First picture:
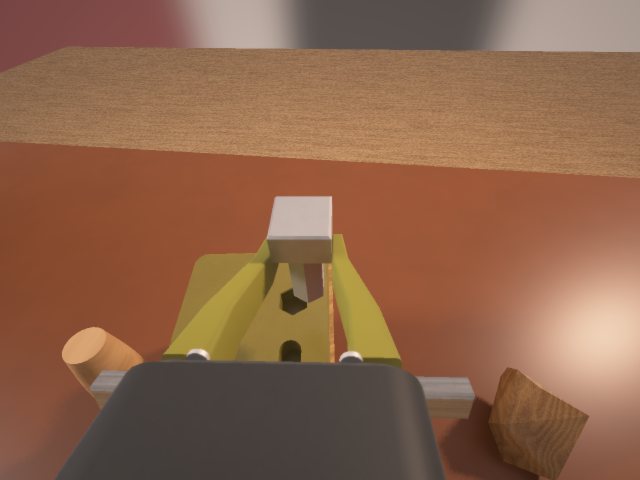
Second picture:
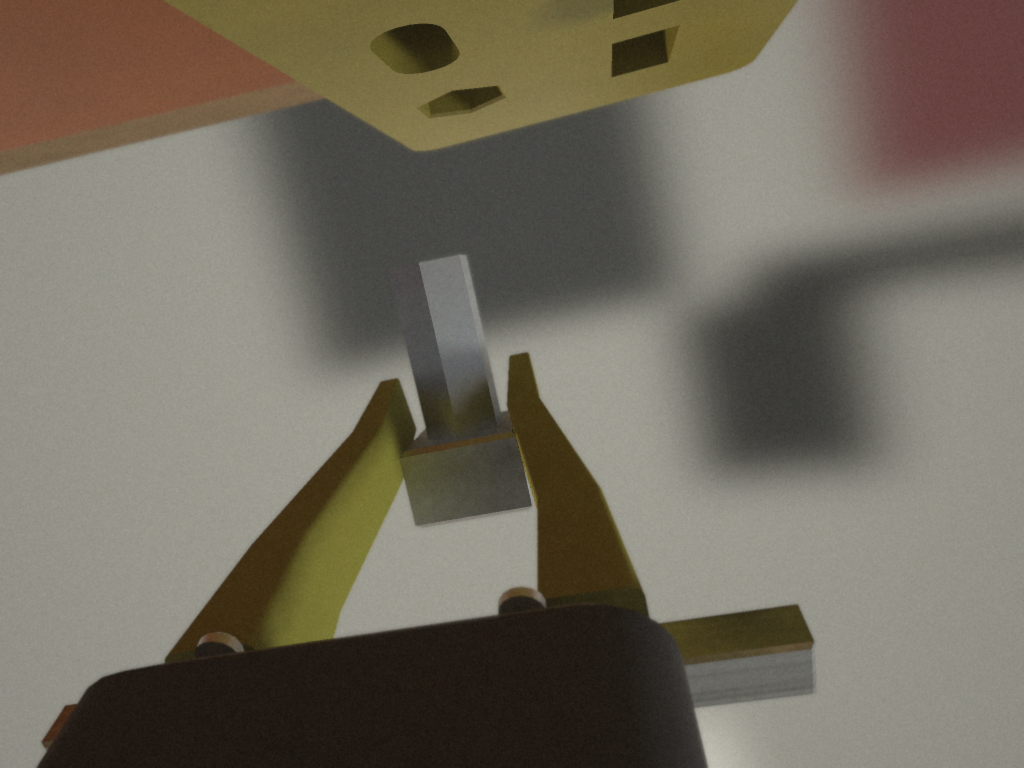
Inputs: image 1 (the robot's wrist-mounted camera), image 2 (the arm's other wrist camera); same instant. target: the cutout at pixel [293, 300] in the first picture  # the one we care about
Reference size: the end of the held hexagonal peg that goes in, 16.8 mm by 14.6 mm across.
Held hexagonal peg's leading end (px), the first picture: (309, 288)
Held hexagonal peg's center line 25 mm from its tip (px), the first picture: (305, 257)
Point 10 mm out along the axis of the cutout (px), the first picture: (291, 291)
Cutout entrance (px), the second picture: (462, 102)
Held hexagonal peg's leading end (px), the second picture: (428, 262)
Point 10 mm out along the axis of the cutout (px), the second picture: (472, 150)
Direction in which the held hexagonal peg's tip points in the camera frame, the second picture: [-0.21, -0.97, -0.13]
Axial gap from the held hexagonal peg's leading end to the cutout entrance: 31.5 mm
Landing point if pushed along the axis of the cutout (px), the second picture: (392, 104)
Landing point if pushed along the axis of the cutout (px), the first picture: (313, 318)

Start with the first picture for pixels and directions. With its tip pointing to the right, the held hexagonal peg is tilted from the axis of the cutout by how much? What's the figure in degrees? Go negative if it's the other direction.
0

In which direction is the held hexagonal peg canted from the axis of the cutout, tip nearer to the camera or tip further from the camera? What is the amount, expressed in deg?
1 degree nearer

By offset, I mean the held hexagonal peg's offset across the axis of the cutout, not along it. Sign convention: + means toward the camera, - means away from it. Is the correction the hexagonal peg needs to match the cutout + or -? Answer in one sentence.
The correction is -.

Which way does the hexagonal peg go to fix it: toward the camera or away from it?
Away from the camera, 14.0 mm.

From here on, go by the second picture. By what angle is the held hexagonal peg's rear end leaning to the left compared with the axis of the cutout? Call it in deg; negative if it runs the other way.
0
